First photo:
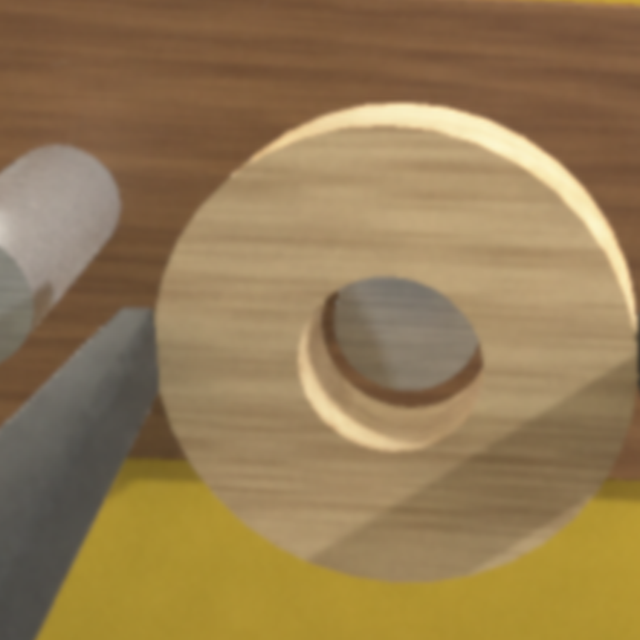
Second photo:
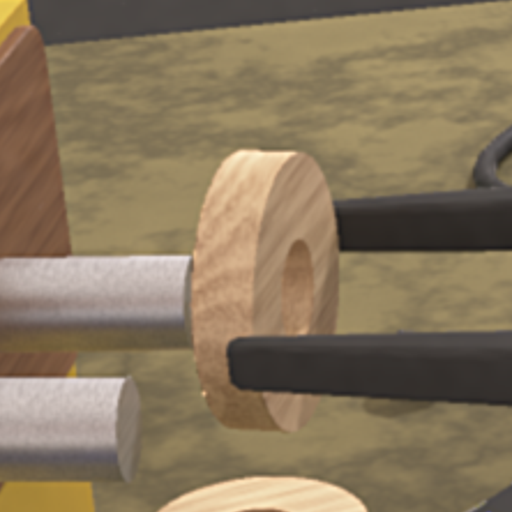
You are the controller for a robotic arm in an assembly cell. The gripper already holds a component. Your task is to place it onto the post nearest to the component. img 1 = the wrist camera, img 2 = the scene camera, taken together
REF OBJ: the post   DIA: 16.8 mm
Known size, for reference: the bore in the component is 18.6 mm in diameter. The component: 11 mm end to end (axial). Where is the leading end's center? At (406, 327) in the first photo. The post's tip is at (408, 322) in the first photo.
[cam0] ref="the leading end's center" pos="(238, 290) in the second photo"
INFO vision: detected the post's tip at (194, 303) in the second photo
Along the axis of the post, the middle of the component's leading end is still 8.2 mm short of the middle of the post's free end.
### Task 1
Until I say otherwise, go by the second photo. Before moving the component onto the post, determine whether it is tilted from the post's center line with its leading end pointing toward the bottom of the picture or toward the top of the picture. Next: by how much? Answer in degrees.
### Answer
3° up
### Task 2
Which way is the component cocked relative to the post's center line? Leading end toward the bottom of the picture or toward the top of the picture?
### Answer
Up
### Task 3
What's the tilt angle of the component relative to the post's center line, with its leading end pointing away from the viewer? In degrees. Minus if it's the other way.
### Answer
7
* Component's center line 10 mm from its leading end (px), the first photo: (392, 361)
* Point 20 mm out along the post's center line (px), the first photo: (404, 392)
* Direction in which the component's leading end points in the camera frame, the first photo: [0.13, -0.29, 0.95]
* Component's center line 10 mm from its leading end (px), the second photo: (292, 292)
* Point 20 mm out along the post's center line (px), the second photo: (305, 301)
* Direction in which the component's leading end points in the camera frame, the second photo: [-0.93, -0.04, 0.35]
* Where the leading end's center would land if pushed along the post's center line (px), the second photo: (192, 291)
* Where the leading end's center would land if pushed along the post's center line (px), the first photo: (408, 302)
